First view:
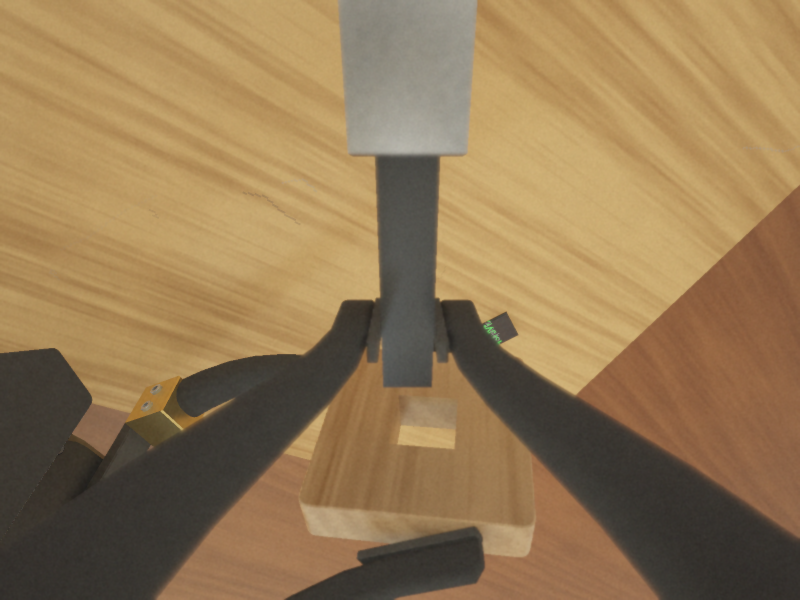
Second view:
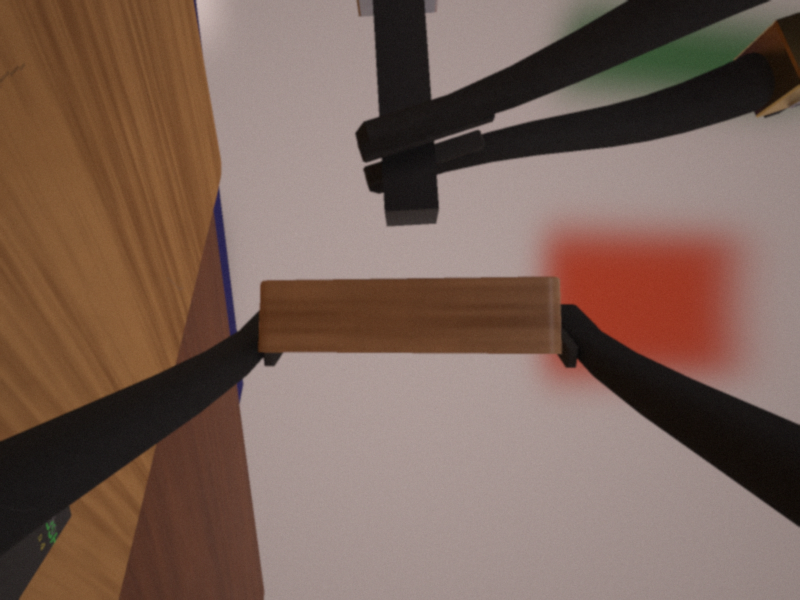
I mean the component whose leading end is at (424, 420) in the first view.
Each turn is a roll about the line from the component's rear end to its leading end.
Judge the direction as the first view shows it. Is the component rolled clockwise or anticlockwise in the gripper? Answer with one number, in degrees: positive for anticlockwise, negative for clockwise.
-6
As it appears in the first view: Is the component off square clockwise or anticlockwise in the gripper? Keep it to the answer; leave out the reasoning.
clockwise
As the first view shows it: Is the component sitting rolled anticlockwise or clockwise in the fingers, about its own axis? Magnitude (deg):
6° clockwise
